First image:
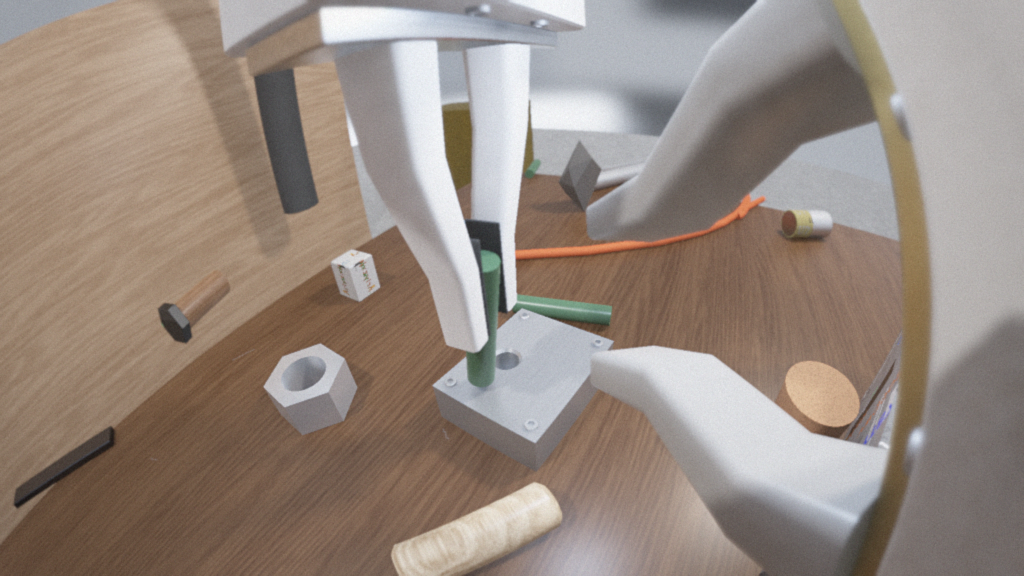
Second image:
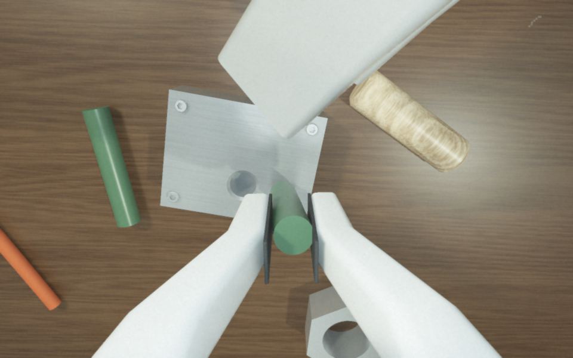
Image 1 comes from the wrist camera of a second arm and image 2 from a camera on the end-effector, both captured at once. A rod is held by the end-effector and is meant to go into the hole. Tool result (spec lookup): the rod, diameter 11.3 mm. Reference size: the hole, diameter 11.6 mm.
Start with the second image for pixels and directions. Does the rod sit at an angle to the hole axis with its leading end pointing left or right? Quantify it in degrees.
left, 2 degrees
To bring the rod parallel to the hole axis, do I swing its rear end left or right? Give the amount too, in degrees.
left, 2 degrees
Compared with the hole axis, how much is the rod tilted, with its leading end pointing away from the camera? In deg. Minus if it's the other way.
10
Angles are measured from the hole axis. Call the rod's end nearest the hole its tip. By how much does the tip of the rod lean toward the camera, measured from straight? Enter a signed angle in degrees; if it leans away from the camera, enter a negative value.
-10°
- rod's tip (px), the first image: x=481, y=376
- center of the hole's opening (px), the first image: x=505, y=358
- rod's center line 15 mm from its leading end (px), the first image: x=481, y=351
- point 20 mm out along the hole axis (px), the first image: x=502, y=322
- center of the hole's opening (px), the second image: x=242, y=185
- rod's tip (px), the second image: x=283, y=194
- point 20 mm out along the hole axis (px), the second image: x=236, y=203
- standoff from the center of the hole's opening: 4.9 mm
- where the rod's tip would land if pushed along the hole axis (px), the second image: x=283, y=189
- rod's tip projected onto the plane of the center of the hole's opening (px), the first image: x=482, y=384
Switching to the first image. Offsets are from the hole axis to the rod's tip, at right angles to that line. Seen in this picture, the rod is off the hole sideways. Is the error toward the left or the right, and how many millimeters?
Toward the left, 11.2 mm
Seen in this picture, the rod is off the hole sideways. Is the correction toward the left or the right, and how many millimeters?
Toward the right, 11.2 mm
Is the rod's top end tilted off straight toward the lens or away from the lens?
Toward the lens, 8 degrees.
